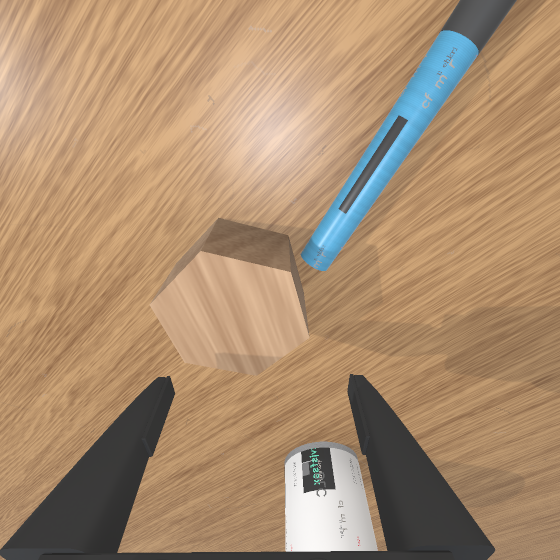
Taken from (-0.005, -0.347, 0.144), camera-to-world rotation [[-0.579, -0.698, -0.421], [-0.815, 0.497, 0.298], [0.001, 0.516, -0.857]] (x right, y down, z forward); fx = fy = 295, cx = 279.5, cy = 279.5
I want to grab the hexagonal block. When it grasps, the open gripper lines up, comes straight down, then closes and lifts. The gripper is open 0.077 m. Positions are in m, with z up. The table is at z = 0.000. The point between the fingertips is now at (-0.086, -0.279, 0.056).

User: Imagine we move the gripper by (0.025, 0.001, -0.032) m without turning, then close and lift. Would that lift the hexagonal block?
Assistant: Yes

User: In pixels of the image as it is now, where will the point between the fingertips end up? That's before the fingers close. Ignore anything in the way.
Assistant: (232, 304)

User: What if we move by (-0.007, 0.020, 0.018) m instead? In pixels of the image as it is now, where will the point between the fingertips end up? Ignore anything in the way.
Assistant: (230, 448)

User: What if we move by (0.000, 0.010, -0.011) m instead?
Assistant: (244, 373)

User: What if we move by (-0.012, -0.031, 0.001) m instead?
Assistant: (336, 373)

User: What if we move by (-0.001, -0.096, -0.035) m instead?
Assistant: (438, 236)

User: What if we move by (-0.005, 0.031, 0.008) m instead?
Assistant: (211, 430)

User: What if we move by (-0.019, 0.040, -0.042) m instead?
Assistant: (231, 371)
